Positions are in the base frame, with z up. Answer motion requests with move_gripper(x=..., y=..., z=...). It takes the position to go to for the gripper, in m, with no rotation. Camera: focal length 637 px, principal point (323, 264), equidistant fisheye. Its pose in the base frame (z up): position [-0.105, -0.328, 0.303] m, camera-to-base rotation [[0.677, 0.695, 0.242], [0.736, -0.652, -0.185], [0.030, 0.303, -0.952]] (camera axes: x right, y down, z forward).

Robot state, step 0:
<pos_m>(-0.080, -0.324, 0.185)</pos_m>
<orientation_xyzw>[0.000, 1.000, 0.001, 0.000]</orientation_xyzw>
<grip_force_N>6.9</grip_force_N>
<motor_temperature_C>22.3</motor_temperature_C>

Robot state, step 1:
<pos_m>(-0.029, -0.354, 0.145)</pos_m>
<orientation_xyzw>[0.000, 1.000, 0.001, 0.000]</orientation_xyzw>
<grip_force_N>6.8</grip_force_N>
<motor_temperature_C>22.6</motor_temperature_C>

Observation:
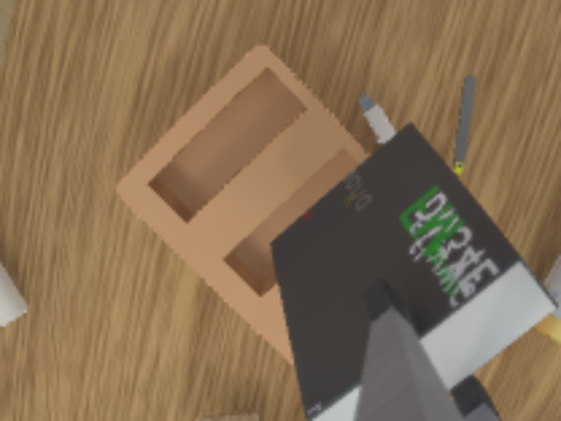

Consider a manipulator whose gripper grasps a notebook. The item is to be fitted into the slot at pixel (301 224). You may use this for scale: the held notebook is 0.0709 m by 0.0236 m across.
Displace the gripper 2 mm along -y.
move_gripper(x=-0.029, y=-0.356, z=0.145)

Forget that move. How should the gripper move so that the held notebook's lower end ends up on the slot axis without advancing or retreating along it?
move_gripper(x=-0.032, y=-0.381, z=0.145)

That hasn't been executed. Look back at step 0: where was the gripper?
(-0.080, -0.324, 0.185)
